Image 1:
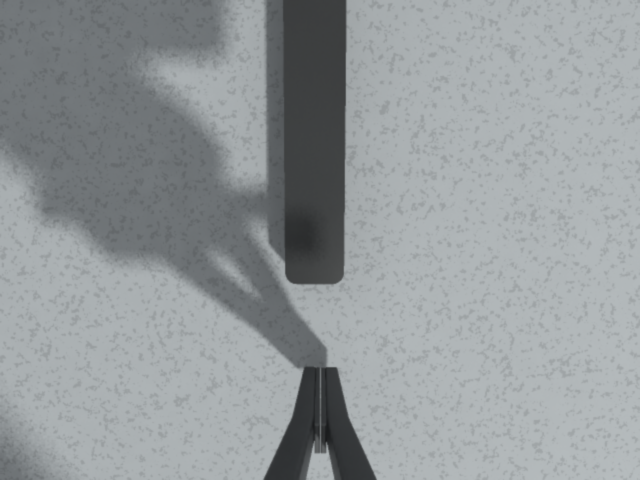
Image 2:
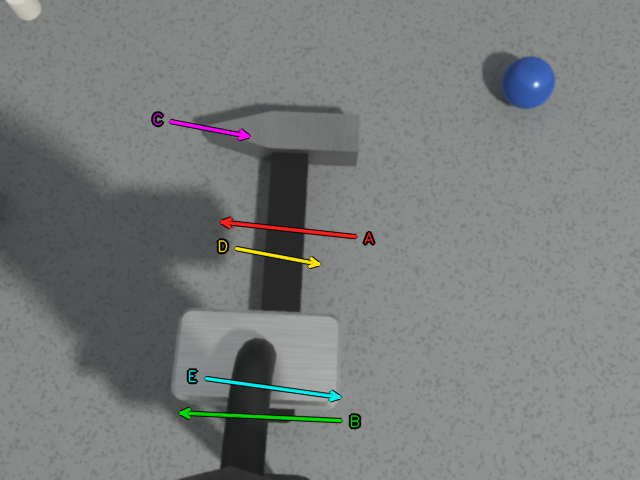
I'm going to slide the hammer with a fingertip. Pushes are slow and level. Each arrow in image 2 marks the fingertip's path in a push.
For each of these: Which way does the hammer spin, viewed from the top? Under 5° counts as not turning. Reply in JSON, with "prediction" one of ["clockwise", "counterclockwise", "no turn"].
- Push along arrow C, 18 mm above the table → {"prediction": "no turn"}
